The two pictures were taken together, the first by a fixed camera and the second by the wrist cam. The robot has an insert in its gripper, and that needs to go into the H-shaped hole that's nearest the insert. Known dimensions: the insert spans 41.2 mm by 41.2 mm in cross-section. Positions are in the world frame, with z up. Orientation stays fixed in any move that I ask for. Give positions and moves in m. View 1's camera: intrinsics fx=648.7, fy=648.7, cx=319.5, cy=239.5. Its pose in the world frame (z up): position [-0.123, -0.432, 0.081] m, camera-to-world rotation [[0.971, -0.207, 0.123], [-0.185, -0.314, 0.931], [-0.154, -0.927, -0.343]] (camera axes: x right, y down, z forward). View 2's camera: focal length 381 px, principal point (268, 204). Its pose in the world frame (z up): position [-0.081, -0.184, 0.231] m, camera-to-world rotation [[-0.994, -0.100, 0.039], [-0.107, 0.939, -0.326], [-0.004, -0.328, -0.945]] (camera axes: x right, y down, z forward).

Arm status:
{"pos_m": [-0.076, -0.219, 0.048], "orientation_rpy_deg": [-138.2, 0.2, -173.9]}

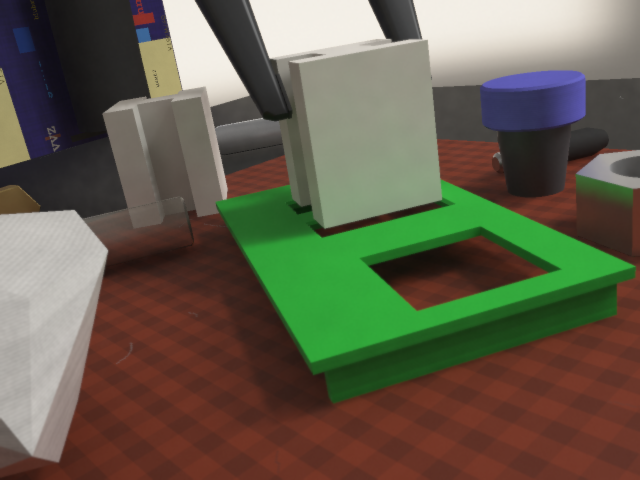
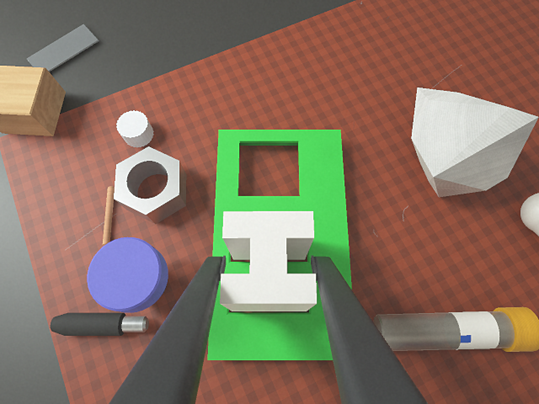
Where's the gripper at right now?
[-0.076, -0.219, 0.048]
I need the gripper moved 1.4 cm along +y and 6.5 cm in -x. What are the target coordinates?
[-0.141, -0.205, 0.048]
